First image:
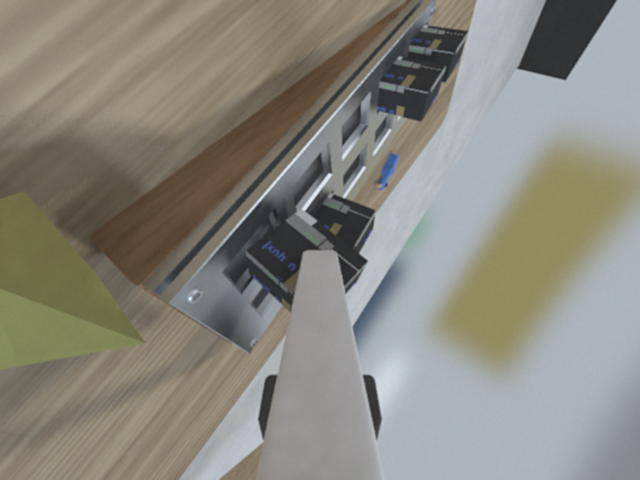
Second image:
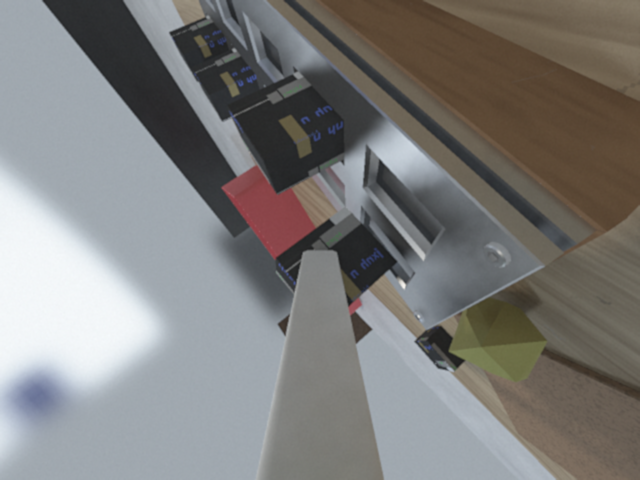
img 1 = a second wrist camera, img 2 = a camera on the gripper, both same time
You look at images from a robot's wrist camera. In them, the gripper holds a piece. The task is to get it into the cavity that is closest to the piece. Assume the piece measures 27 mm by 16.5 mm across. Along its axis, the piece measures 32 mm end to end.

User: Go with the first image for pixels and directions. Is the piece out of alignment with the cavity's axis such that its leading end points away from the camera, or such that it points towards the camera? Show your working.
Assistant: If it were straight, the piece would be seen about 62° from end-on
It's seen about 66° from end-on
Its rear end leans 66 - 62 = 4° away from the camera, so its leading end points towards the camera
Answer: towards
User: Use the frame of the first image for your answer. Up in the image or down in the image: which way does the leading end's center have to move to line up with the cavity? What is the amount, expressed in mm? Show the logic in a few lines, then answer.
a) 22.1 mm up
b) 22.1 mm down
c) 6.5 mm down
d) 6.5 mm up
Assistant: Leading end at [274, 240], cavity at [258, 251]
Gap along the axis ≈ 3.6 mm
Pushed straight in, it lands at [267, 237]
Its miss has a component of 17.2 px up in the image
Scale that way ≈ 2.64 px/mm
Offset = 17.2 / 2.64 = 6.5 mm
Answer: c
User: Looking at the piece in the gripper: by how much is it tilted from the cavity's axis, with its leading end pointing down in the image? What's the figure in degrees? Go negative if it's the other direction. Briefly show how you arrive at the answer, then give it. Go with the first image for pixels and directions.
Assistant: Leading end at [274, 240]
10 mm back along its center line: [293, 257]
If it were straight, that would be at [296, 251]
The difference has a component of 6.2 px down in the image
At about 2.73 px/mm, that's 6.2 / 2.73 = 2.3 mm
Its rear end leans asin(2.3 / 10) = 13° that way, so its leading end points up in the image
Answer: -13
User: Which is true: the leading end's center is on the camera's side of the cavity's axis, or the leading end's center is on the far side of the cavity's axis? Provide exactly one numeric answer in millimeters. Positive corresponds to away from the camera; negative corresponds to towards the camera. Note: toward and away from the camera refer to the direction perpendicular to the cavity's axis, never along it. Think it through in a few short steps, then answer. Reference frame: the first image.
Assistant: The first image: leading end at [274, 240], cavity at [258, 251]
The second image: leading end at [364, 241], cavity at [383, 248]
Let g be the gap along the axis, d the offset away from the first image's camera, and s the offset downward in the first image
s ≈ -6.5 mm
In the first image it looks 3.5 mm out along the axis: 0.87 g + 0.5 d + 0.02 s = 3.5
In the second image it looks 4.4 mm out along the axis: 0.95 g - 0.26 d - 0.19 s = 4.4
Solving: g = 3.6 mm, d = 1.0 mm
Answer: 1.0
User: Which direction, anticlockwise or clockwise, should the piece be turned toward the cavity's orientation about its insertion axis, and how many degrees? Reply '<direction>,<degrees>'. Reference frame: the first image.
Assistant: anticlockwise,10
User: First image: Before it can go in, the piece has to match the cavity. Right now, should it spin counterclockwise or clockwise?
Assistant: counterclockwise
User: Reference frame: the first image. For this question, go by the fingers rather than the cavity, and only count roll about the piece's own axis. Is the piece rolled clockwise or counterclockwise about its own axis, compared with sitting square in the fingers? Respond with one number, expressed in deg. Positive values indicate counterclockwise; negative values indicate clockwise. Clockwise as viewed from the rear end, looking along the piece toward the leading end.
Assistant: -10
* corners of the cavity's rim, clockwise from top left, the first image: [274, 211], [283, 236], [242, 291], [225, 271]
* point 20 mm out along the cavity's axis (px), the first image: [302, 274]
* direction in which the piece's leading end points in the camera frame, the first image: [-0.75, -0.60, 0.29]
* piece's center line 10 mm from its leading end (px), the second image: [346, 257]
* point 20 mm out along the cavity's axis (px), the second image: [337, 276]
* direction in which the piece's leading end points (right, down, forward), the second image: [0.75, -0.57, 0.35]
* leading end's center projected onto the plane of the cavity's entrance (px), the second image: [372, 236]
